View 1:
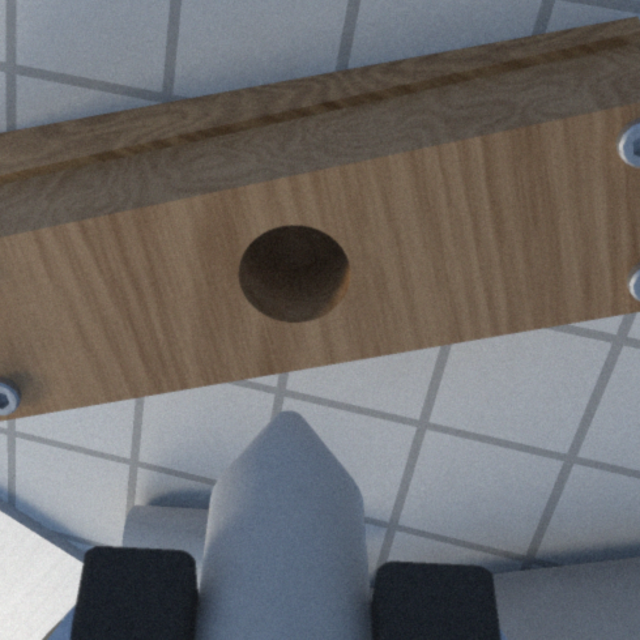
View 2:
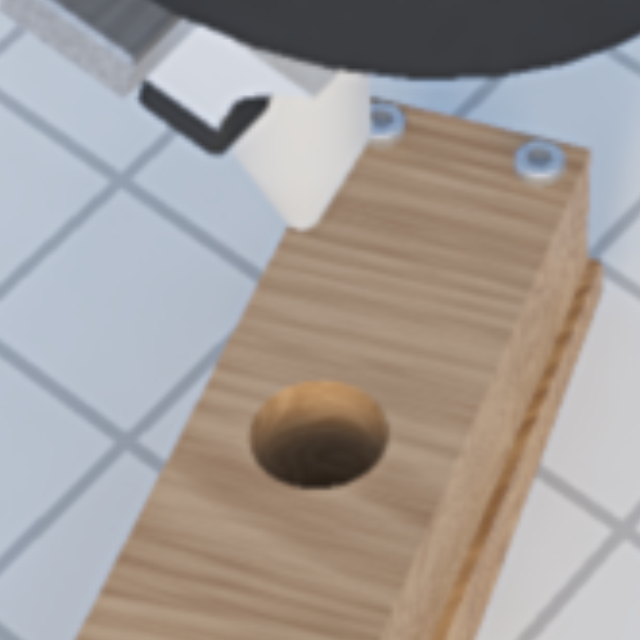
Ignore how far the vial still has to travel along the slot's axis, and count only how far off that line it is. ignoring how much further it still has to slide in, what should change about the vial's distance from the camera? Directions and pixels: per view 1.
make it farther
